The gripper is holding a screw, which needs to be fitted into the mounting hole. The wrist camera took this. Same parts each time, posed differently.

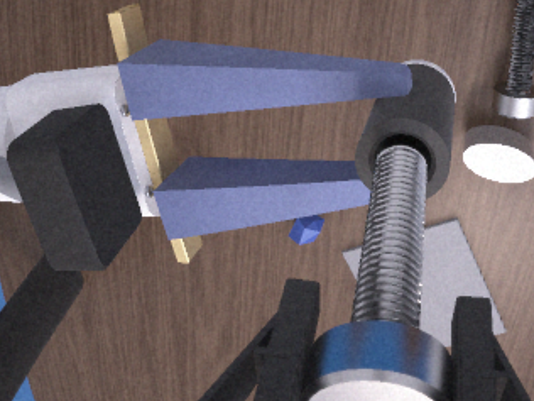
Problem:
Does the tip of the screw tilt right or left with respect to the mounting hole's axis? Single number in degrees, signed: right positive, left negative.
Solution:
-4

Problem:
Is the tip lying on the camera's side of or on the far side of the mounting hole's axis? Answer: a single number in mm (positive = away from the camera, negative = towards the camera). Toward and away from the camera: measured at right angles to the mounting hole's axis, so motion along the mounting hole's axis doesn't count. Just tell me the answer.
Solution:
0.4

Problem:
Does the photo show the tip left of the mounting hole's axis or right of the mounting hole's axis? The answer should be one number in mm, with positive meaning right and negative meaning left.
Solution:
-0.1

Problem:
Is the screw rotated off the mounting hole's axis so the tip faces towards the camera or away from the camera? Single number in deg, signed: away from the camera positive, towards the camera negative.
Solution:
-8
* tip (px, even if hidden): (401, 165)
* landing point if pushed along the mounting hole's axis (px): (401, 163)
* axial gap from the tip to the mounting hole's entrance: 1.3 mm

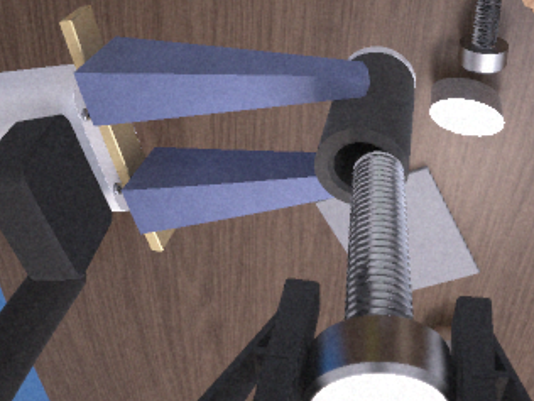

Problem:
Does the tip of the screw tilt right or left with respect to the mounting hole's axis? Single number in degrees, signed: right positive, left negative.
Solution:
-5

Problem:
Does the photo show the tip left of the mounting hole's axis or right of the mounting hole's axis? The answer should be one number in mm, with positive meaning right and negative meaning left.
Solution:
5.3

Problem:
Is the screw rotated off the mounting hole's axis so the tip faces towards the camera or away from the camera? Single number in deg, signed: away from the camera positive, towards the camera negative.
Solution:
3
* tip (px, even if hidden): (378, 171)
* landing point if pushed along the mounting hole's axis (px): (378, 170)
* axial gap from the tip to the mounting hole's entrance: 0.9 mm

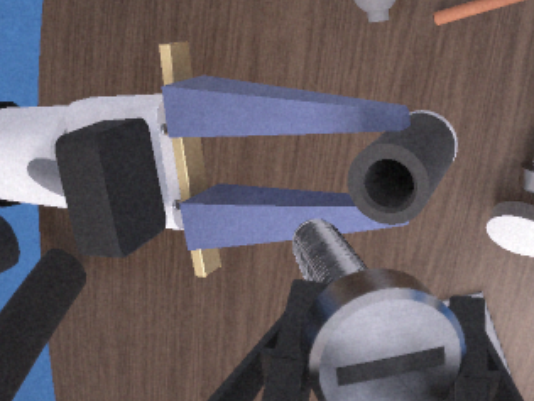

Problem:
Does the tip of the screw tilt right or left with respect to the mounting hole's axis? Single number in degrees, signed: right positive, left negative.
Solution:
-31

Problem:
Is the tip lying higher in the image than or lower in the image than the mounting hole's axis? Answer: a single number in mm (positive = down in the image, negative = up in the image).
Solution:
11.9

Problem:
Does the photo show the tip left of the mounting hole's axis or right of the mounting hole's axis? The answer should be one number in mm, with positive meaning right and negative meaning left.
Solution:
-15.7

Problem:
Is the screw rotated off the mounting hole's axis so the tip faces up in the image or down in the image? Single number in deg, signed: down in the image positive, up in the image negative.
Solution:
7
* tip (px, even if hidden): (316, 242)
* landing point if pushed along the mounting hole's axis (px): (344, 213)
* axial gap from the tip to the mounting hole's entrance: 27.2 mm

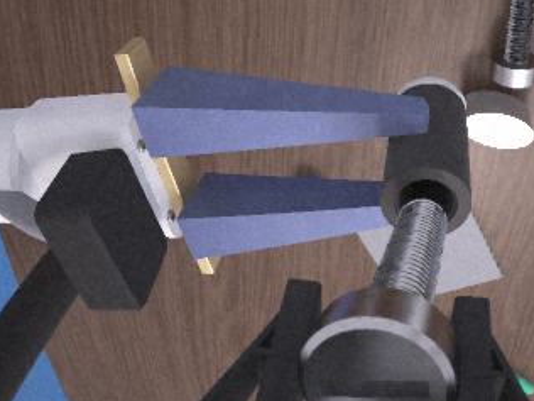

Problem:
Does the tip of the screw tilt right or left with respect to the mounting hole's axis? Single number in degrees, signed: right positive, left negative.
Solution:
5

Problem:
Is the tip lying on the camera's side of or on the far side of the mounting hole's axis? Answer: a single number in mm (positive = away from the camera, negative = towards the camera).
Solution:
2.4

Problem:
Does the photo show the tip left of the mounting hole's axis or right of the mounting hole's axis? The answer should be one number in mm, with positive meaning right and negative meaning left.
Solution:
-0.7

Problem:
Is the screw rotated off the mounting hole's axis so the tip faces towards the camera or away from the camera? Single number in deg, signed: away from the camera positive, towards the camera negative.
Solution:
20
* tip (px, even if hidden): (422, 221)
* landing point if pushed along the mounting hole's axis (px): (423, 209)
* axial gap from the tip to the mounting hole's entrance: 5.6 mm

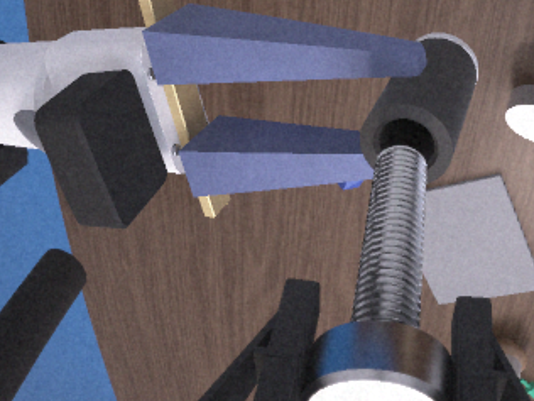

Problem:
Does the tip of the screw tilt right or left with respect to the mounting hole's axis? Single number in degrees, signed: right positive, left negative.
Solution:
-11

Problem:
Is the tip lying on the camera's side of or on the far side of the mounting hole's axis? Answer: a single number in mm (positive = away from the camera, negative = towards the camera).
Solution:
3.9
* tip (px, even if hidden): (401, 165)
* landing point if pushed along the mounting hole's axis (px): (404, 157)
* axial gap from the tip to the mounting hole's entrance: 4.5 mm

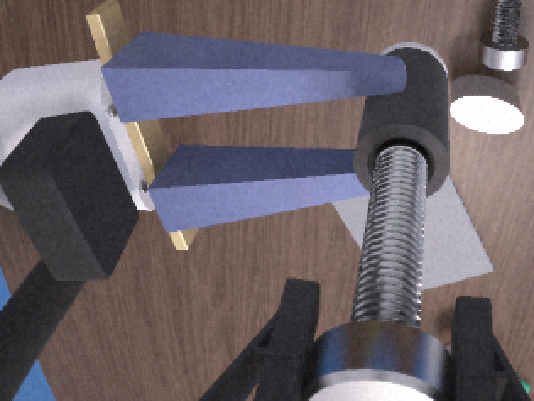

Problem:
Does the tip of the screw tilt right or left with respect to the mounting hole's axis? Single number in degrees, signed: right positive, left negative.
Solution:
0

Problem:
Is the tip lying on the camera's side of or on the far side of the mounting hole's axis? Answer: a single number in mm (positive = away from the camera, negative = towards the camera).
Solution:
0.0

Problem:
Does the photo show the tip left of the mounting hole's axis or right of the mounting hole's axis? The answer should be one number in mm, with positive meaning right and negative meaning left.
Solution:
0.0

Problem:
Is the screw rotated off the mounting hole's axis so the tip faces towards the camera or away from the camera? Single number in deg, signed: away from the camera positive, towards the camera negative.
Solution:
0
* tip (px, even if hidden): (401, 165)
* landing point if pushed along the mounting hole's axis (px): (401, 165)
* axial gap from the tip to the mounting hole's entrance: 0.2 mm
